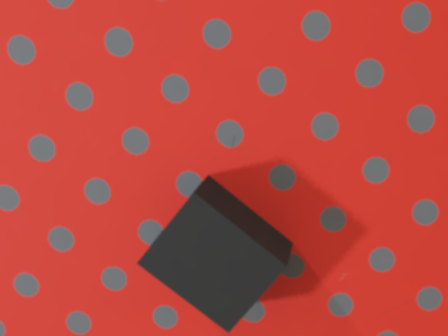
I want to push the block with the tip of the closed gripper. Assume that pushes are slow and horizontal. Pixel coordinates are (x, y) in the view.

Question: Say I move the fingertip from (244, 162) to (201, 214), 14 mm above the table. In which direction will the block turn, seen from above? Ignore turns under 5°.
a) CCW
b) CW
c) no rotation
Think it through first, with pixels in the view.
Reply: In the view, it goes mostly down.
The center of mass is at (218, 252).
The push's line passes left of the center of mass.
Pushing down, left of the center of mass, turns it counterclockwise.
Answer: a
